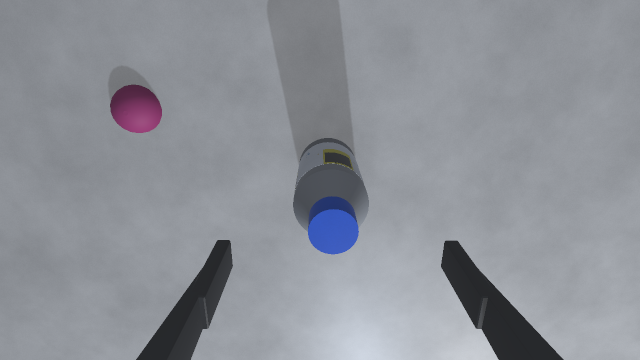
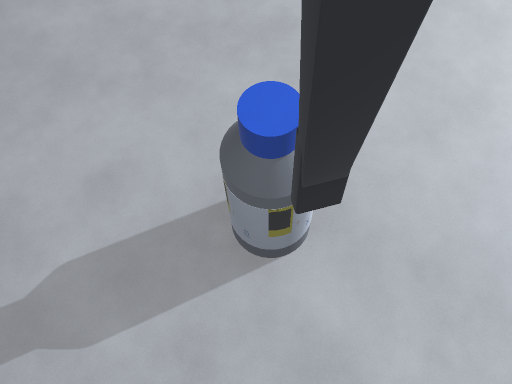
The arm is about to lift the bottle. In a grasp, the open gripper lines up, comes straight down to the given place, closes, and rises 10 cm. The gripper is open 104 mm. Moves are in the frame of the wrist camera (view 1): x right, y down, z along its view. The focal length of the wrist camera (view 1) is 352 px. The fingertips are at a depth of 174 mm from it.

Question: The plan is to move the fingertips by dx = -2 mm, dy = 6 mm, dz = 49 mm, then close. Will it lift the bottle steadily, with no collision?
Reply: No
